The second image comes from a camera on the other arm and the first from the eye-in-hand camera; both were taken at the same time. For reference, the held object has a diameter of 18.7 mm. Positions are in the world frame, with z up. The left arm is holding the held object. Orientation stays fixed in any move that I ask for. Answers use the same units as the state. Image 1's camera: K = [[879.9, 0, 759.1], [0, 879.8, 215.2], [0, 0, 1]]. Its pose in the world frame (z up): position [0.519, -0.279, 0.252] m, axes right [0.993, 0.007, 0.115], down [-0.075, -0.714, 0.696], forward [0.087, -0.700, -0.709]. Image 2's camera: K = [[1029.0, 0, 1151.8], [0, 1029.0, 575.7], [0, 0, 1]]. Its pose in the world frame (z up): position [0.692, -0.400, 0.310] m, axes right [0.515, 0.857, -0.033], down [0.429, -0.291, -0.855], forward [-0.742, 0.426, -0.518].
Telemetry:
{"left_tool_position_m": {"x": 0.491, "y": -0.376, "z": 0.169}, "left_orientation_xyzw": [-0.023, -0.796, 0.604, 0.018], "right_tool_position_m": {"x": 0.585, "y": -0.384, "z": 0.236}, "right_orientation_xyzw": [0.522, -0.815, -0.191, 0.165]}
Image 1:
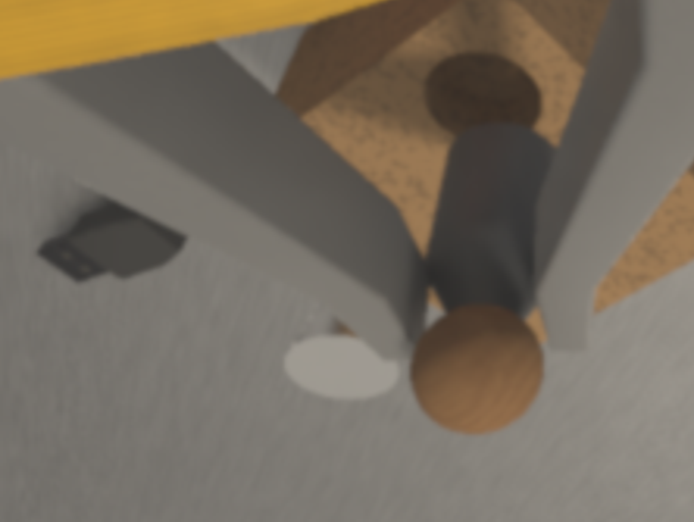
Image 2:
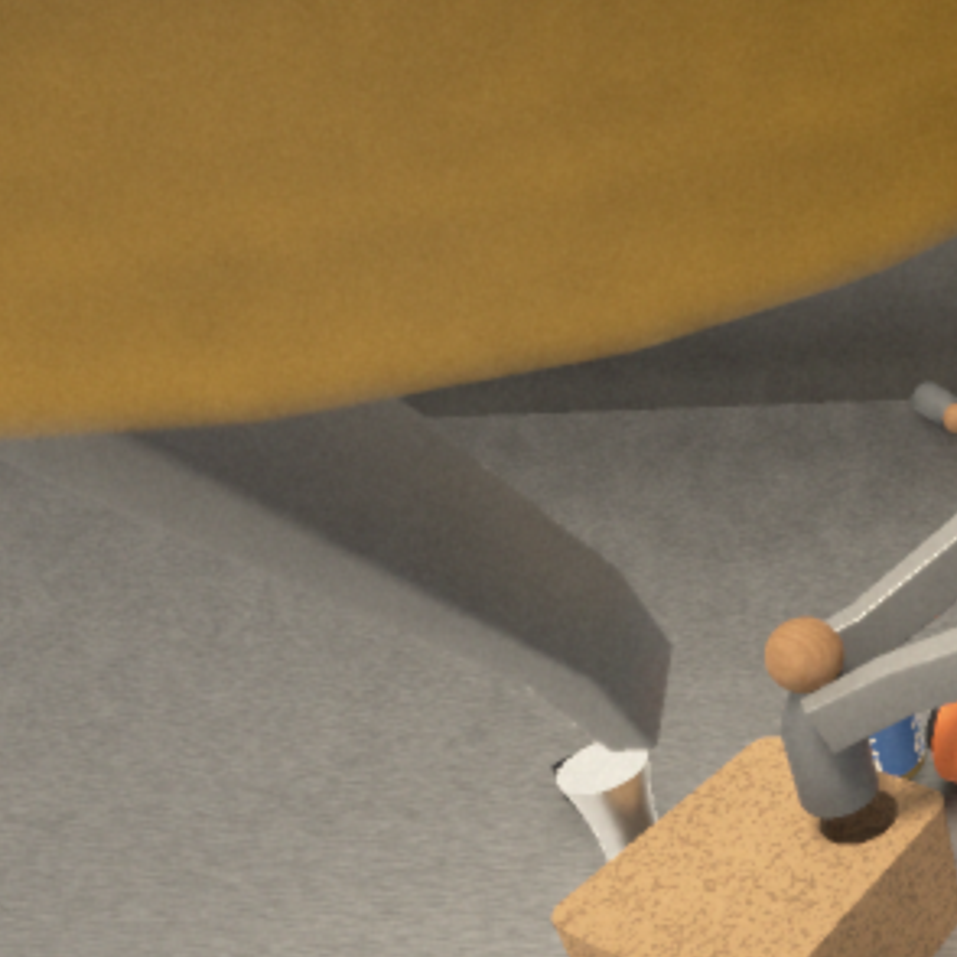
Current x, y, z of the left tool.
{"x": 0.491, "y": -0.376, "z": 0.169}

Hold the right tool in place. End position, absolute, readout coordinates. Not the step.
{"x": 0.585, "y": -0.384, "z": 0.236}
